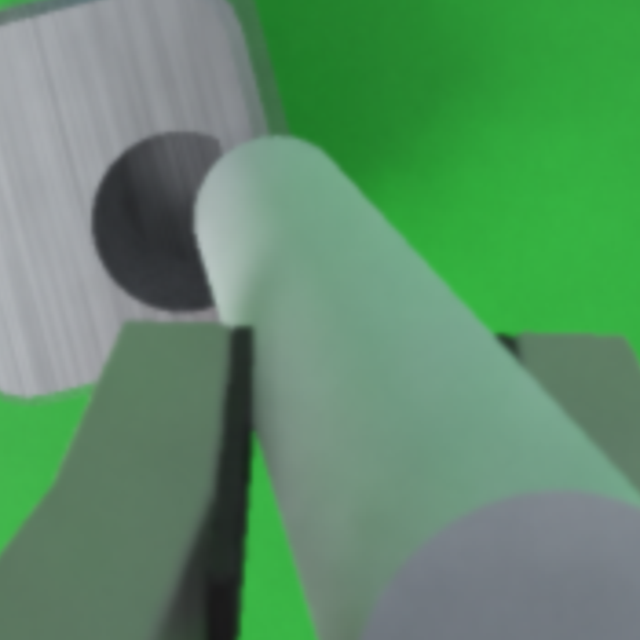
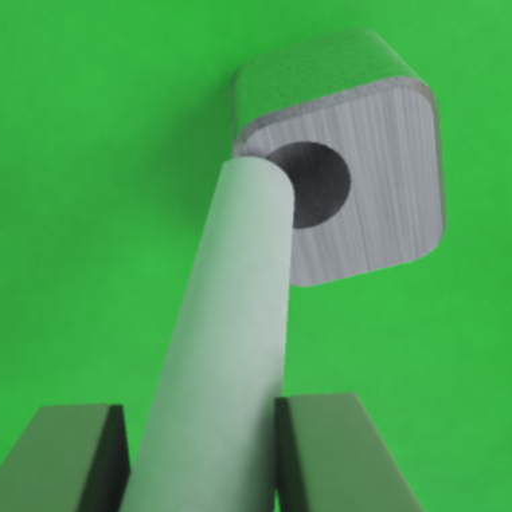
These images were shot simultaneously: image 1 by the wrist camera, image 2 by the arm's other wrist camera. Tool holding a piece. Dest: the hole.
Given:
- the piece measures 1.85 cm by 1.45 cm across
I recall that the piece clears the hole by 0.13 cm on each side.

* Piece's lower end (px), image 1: (275, 216)
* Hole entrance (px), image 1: (181, 221)
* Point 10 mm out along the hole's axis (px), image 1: (172, 243)
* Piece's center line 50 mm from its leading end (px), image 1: (353, 352)
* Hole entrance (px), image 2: (301, 187)
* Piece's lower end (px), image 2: (249, 196)
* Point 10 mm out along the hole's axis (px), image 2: (307, 213)
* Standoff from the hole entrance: 1.1 mm
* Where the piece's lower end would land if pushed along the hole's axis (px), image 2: (249, 193)
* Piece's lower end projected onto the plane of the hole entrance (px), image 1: (275, 214)

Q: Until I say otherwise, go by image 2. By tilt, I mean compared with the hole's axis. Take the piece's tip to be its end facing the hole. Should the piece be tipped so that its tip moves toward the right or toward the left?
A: Its tip should move toward the left.

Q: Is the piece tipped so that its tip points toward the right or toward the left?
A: Its tip points toward the right.

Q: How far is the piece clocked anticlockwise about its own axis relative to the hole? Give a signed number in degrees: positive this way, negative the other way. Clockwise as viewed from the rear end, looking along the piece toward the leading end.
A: -15.9

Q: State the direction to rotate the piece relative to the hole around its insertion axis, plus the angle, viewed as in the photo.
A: counterclockwise, 15.9°
